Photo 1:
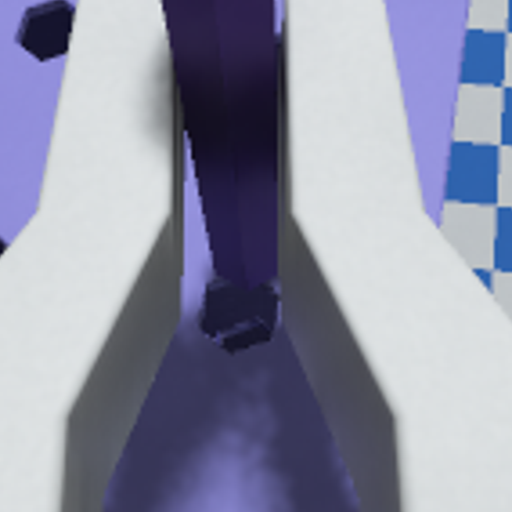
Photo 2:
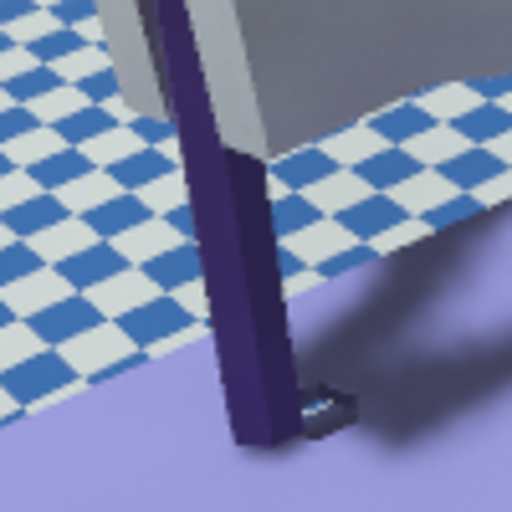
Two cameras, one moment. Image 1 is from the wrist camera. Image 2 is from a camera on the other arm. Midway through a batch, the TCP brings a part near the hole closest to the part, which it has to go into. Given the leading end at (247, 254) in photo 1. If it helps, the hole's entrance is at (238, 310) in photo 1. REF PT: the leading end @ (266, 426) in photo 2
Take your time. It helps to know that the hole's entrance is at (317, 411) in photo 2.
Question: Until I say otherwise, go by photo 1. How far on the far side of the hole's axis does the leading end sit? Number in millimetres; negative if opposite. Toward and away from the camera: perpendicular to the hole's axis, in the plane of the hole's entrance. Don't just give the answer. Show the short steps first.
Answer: Photo 1: leading end at (247, 254), hole at (238, 310)
Photo 2: leading end at (266, 426), hole at (317, 411)
Let g be the gap along the axis, d the offset away from photo 1's camera, and s the offset to the right in photo 1
s ≈ 2.3 mm
In photo 1 it looks 5.6 mm out along the axis: 0.34 g + 0.94 d - 0.02 s = 5.6
In photo 2 it looks -0.6 mm out along the axis: 0.79 g - 0.45 d + 0.42 s = -0.6
Solving: g = 1.2 mm, d = 5.6 mm
Final answer: 5.6
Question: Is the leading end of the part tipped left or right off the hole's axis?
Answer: Left
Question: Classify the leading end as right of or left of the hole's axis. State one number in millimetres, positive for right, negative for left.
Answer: 2.3
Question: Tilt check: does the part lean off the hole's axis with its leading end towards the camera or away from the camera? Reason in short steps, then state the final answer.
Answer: If it were straight, the part would be seen about 22° from end-on
It's seen about 16° from end-on
Its top leans 22 - 16 = 6° towards the camera, so its leading end points away from the camera
Final answer: Away
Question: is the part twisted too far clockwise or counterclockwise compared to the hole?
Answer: counterclockwise
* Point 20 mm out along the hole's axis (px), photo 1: (220, 239)
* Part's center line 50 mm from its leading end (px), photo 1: (227, 67)
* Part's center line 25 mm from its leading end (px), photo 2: (229, 203)
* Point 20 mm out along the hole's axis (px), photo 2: (284, 249)
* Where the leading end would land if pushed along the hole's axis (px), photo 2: (268, 435)
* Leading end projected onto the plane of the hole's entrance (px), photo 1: (248, 258)
